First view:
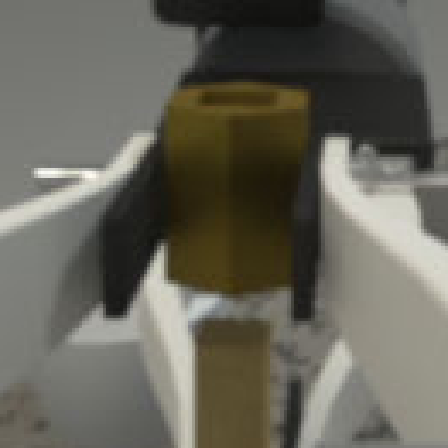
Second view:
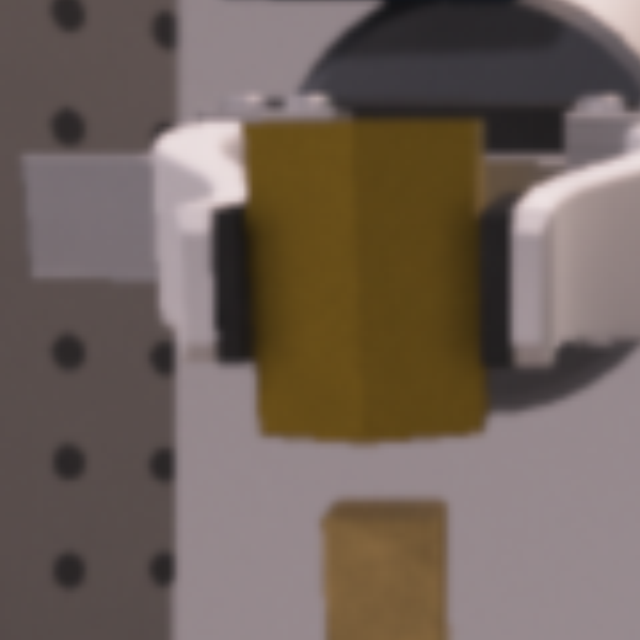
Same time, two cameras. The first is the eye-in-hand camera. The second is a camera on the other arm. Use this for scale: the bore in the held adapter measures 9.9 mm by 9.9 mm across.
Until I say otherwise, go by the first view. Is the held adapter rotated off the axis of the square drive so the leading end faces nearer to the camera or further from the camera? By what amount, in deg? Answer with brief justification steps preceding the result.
Leading end at (236, 272)
20 mm back along its center line: (237, 122)
If it were straight, that would be at (236, 122)
The difference has a component of 0.1 px nearer to the camera
At about 1.74 px/mm, that's 0.1 / 1.74 = 0.1 mm
Its back end leans asin(0.1 / 20) = 0° that way
=> 0°
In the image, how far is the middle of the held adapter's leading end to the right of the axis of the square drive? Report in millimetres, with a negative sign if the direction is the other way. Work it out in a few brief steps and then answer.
Leading end at (236, 272), square drive at (233, 332)
Gap along the axis ≈ 7.2 mm
Pushed straight on, it lands at (236, 324)
Its miss has a component of 3.2 px to the right
Scale that way ≈ 7.7 px/mm
Offset = 3.2 / 7.7 = 0.4 mm
=> 0.4
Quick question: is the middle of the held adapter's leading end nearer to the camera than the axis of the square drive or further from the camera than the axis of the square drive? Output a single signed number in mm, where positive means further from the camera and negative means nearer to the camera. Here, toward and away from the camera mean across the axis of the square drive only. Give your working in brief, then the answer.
The first view: leading end at (236, 272), square drive at (233, 332)
The second view: leading end at (377, 427), square drive at (385, 510)
Let g be the gap along the axis, d the offset away from the first view's camera, and s the offset to the right in the first view
s ≈ 0.4 mm
In the first view it looks 7.7 mm out along the axis: 0.93 g + 0.38 d = 7.7
In the second view it looks 6.5 mm out along the axis: 0.98 g - 0.18 d = 6.5
Solving: g = 7.1 mm, d = 2.8 mm
=> 2.8
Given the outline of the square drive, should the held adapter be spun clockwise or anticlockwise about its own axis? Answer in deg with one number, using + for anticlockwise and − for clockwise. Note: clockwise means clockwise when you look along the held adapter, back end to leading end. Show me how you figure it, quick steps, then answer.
Across its leading end, its midline runs from (170, 270) to (303, 274)
Matched to the square drive, that would run from (170, 270) to (303, 274)
So it's rolled about 0°
=> 0
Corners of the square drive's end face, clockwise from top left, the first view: (201, 318), (273, 319), (267, 348), (192, 346)
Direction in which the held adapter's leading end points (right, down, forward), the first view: [-0.02, 0.98, 0.20]
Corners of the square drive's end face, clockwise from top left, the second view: (334, 499), (447, 499), (439, 520), (319, 520)
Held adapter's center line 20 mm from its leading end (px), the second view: (367, 164)
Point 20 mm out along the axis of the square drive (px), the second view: (377, 258)
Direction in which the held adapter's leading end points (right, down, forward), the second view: [0.01, 0.96, 0.29]
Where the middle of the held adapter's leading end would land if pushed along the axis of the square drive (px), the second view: (380, 516)
